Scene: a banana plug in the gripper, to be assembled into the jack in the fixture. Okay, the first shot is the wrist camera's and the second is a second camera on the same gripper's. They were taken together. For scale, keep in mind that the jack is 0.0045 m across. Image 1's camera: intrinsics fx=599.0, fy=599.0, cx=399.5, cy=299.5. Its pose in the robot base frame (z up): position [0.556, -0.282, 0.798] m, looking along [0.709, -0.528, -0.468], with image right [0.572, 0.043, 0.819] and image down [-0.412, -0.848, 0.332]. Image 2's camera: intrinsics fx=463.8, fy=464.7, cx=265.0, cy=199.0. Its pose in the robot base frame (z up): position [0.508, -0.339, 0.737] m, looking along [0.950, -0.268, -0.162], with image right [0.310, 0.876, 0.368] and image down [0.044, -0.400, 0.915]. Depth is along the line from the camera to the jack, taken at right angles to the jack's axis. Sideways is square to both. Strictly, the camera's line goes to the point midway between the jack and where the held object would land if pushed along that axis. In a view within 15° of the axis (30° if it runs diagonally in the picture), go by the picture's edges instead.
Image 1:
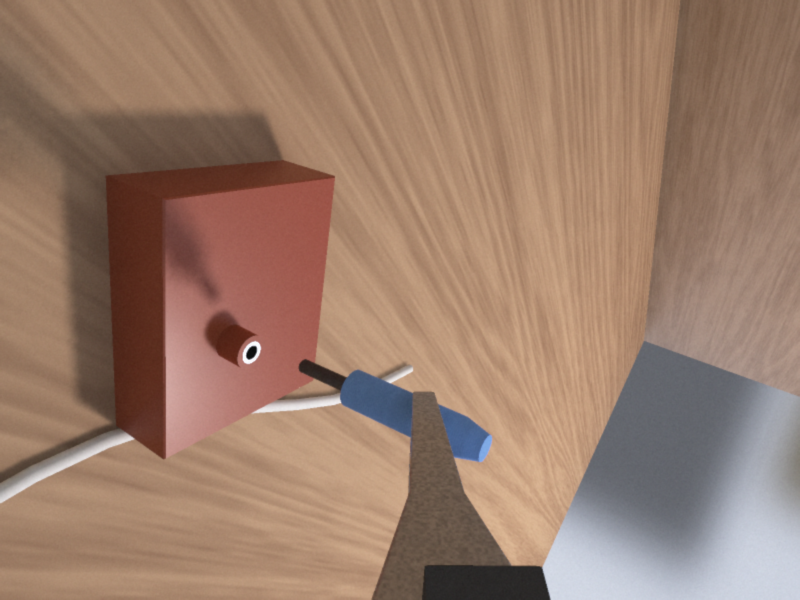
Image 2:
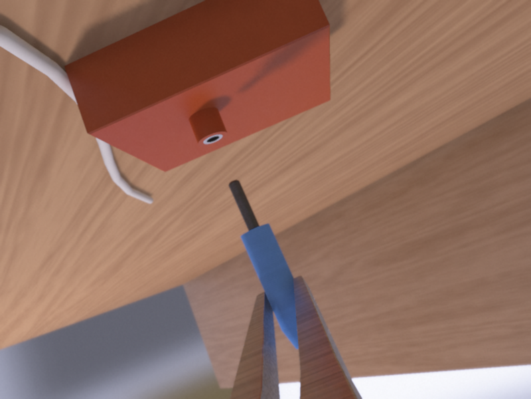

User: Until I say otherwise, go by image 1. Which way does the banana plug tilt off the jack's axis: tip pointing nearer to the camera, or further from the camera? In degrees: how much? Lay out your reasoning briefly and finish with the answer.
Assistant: Tip at (302, 365)
50 mm back along its center line: (456, 435)
If it were straight, that would be at (454, 443)
The difference has a component of 1.4 px nearer to the camera
At about 1.28 px/mm, that's 1.4 / 1.28 = 1.1 mm
Its tail end leans asin(1.1 / 50) = 1° that way, so its tip points further from the camera
Answer: further, 1°
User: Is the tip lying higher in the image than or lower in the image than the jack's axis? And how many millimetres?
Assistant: higher, 3.5 mm
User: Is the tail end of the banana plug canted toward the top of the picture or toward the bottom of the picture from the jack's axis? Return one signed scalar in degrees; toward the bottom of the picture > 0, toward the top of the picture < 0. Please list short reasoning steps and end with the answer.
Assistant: Tip at (302, 365)
50 mm back along its center line: (456, 435)
If it were straight, that would be at (454, 443)
The difference has a component of 8.2 px toward the top of the picture
At about 4.17 px/mm, that's 8.2 / 4.17 = 2.0 mm
Its tail end leans asin(2.0 / 50) = 2° that way, so its tip points toward the bottom of the picture
Answer: -2
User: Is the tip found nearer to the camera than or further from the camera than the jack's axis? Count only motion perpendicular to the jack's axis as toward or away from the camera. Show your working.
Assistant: Image 1: tip at (302, 365), jack at (251, 352)
Image 2: tip at (233, 181), jack at (212, 139)
Let g be the gap along the axis, d the offset away from image 1's camera, and s the offset downward in image 1
s ≈ -3.5 mm
In image 1 it looks 13.9 mm out along the axis: 0.78 g + 0.62 d + 0.01 s = 13.9
In image 2 it looks 1.1 mm across the axis (right is positive): -0.49 d - 0.87 s = 1.1
Solving: g = 14.7 mm, d = 4.0 mm
Answer: further
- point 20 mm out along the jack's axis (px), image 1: (303, 380)
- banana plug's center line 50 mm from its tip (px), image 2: (295, 321)
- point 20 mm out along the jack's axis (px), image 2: (234, 194)
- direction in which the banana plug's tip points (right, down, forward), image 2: [-0.41, -0.90, 0.16]
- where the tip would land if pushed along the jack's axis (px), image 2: (217, 142)
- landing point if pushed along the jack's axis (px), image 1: (264, 345)
